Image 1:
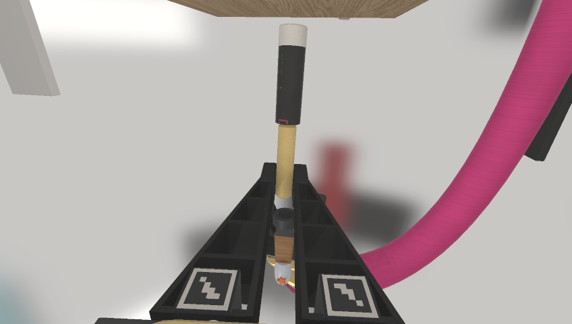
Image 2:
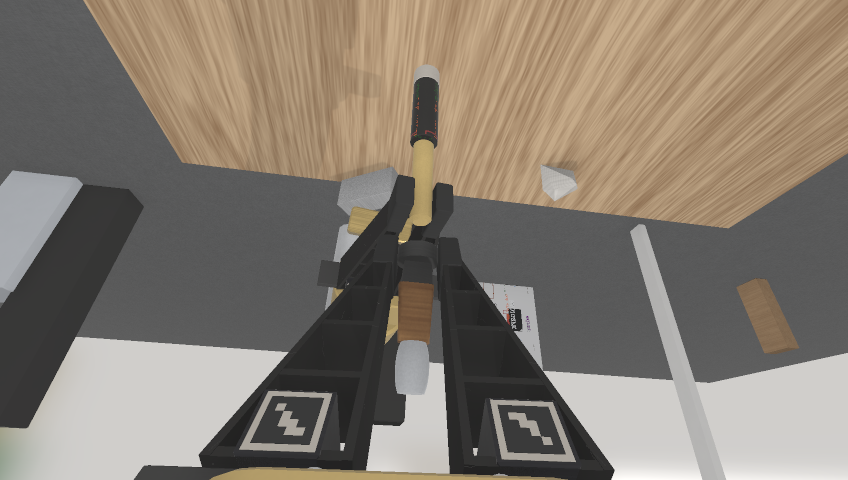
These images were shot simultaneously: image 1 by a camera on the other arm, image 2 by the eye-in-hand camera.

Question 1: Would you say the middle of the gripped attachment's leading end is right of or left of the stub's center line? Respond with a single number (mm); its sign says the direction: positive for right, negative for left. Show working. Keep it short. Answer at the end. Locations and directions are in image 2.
Leading end at [418, 249], stub at [420, 222]
Gap along the axis ≈ 19.9 mm
Pushed straight on, it lands at [419, 214]
Its miss has a component of 0.9 px left
Scale that way ≈ 1.84 px/mm
Offset = 0.9 / 1.84 = 0.5 mm
Answer: -0.5
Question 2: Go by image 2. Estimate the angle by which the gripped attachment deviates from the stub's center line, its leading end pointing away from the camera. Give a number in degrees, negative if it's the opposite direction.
2
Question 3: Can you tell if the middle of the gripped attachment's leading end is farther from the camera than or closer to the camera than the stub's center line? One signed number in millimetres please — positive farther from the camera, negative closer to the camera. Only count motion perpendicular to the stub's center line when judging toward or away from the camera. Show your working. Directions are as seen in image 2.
Leading end at [418, 249], stub at [420, 222]
Gap along the axis ≈ 19.9 mm
Pushed straight on, it lands at [419, 214]
Its miss has a component of 7.9 px closer to the camera
Scale that way ≈ 0.87 px/mm
Offset = 7.9 / 0.87 = 9.1 mm
Answer: -9.1
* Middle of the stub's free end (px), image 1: [283, 196]
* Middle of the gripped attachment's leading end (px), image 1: [285, 214]
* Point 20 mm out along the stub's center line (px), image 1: [282, 219]
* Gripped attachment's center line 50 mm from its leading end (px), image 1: [283, 263]
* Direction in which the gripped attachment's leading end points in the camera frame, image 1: [0.04, -0.94, -0.34]
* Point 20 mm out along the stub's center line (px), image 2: [418, 256]
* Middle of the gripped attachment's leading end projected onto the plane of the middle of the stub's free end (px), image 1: [287, 191]
